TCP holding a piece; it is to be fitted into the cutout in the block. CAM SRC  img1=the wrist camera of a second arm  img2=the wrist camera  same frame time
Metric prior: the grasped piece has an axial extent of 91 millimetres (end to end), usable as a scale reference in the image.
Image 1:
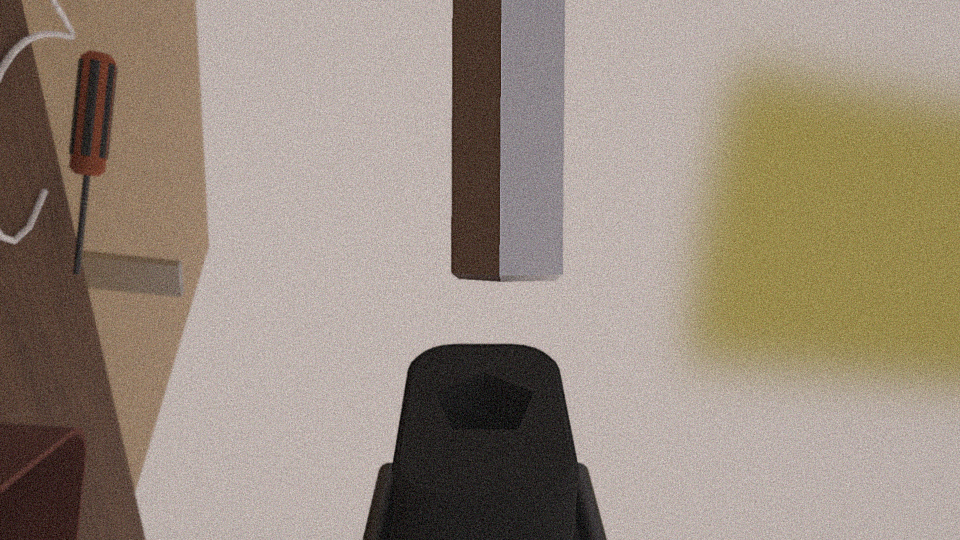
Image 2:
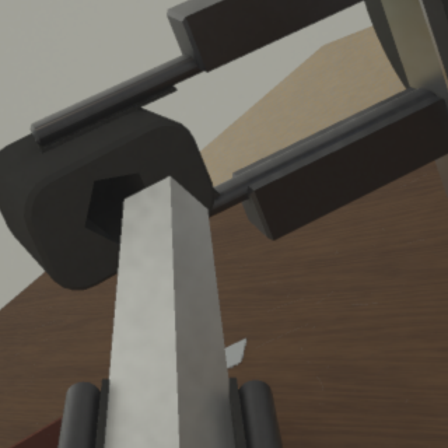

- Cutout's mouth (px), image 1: (484, 402)
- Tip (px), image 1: (508, 279)
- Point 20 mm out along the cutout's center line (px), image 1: (485, 299)
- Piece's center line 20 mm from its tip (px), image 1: (509, 149)
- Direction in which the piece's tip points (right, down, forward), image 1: [-0.01, 1.00, 0.03]
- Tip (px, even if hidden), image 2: (164, 215)
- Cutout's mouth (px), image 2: (119, 208)
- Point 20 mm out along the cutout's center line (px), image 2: (151, 230)
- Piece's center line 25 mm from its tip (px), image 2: (165, 270)
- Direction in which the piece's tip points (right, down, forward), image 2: [-0.02, -0.27, 0.96]
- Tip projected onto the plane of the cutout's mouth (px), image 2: (123, 189)
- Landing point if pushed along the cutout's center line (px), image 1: (505, 411)
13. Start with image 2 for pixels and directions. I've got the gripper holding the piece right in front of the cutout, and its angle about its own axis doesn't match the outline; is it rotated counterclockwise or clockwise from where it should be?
It's rotated 25.0° counterclockwise from where it should be.
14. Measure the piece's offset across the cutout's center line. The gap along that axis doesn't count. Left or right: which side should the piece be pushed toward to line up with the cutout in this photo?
left
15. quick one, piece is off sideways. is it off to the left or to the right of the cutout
to the right
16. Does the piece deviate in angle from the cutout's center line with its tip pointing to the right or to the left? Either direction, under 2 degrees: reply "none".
Right
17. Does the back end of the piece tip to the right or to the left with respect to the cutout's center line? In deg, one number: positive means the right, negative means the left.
-21.1
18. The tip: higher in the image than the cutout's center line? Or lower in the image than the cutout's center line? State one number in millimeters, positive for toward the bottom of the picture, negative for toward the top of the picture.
-4.3
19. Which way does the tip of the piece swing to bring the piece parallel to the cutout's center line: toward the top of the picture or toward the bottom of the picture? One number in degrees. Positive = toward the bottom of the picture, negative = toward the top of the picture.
8.4
